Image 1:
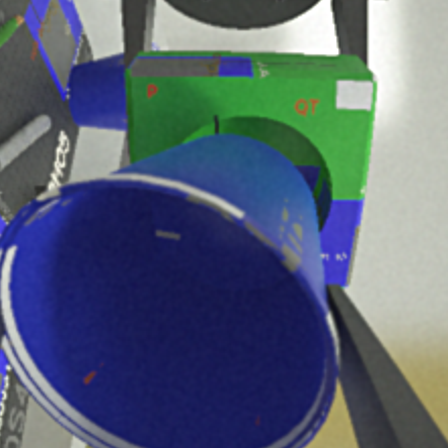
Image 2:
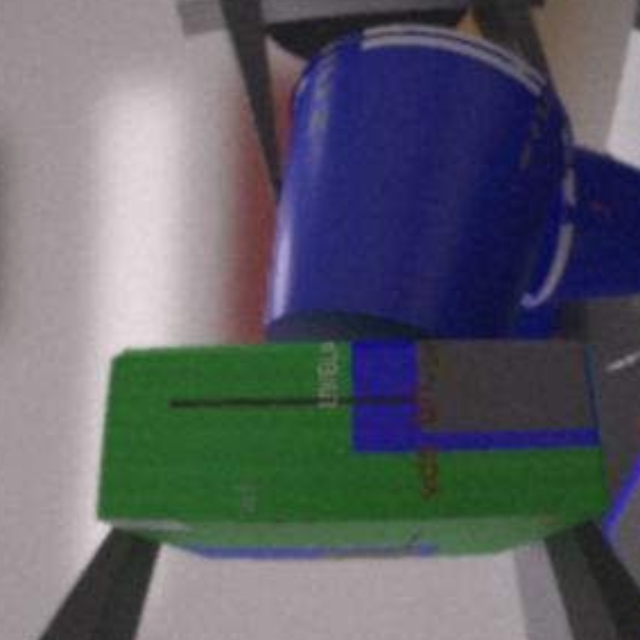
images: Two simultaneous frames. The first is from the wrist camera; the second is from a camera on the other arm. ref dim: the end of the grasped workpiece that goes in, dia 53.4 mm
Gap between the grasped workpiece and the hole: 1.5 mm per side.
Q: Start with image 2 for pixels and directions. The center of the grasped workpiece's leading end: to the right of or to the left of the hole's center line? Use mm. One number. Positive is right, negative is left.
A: 5.5

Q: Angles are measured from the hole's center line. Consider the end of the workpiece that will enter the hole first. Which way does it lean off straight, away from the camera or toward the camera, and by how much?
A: Away from the camera, 2°

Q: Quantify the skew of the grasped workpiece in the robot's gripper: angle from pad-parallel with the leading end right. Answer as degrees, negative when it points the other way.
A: -22
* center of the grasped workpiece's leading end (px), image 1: (230, 217)
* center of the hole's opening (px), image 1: (247, 198)
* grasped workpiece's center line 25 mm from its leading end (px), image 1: (206, 256)
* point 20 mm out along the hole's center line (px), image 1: (249, 228)
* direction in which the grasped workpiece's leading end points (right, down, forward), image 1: [0.40, -0.42, 0.81]
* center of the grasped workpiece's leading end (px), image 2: (377, 364)
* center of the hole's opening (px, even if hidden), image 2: (353, 416)
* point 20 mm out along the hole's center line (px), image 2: (352, 333)
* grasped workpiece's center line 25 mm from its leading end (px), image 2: (399, 270)
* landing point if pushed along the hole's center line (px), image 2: (379, 417)
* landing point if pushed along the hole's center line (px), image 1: (230, 199)

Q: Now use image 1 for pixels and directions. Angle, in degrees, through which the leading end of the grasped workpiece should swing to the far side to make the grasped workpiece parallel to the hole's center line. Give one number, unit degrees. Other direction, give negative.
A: -3

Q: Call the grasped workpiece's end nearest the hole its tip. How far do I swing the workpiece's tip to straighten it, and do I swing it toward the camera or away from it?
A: 3°, toward the camera
